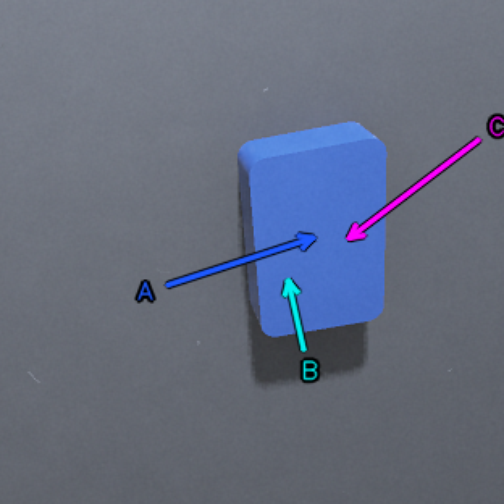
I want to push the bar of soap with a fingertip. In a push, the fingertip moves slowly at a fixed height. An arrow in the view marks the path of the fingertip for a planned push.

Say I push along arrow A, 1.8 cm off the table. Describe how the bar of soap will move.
It slides along with almost no turn.
